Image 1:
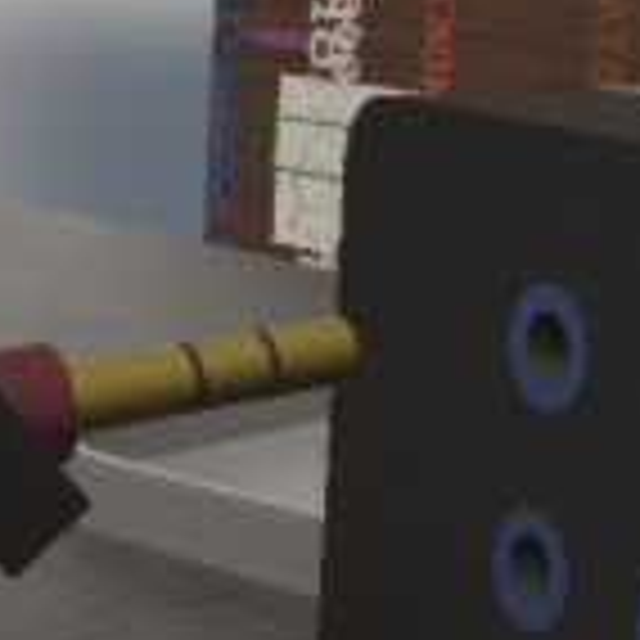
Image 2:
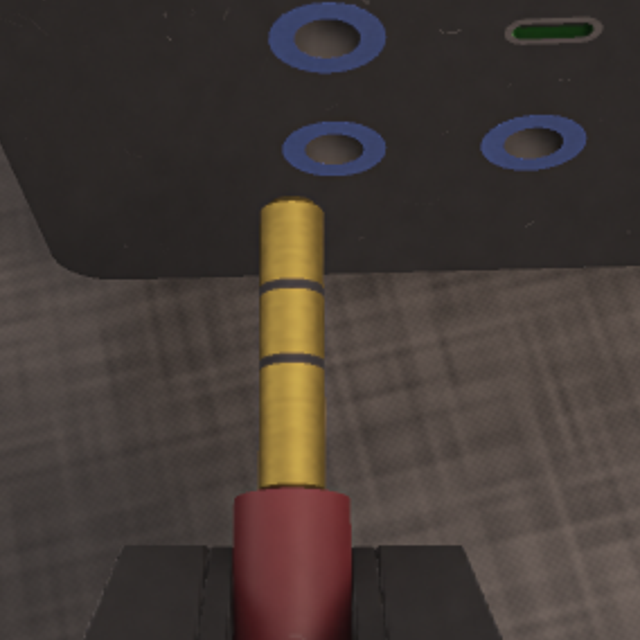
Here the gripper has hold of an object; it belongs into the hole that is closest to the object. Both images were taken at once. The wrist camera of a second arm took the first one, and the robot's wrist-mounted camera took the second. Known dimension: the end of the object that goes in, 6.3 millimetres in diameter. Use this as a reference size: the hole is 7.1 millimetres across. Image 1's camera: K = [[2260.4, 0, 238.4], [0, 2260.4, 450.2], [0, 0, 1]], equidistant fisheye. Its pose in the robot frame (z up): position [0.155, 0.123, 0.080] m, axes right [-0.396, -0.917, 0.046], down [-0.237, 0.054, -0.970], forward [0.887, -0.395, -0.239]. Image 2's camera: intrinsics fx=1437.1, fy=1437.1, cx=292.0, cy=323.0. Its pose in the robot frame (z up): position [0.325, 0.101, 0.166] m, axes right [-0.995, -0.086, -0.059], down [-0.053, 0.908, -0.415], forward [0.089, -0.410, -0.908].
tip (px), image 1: x=349, y=348
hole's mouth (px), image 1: x=547, y=347
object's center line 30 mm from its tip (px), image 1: x=52, y=403
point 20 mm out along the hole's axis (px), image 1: x=370, y=358
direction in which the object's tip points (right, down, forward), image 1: [0.88, -0.18, 0.44]
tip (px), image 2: x=291, y=204
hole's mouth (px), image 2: x=327, y=38
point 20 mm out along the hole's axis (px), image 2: x=329, y=203
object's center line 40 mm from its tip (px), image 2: x=292, y=608
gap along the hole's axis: 20.1 mm
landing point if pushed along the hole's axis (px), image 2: x=291, y=39
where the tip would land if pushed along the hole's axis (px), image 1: x=524, y=338
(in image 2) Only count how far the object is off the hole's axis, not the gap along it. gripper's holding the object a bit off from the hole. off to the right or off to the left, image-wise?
to the left
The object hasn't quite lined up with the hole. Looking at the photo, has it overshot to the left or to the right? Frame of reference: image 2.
It has overshot to the left.
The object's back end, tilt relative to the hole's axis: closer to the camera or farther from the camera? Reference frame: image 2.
farther
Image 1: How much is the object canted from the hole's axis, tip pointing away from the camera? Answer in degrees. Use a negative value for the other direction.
-1.6
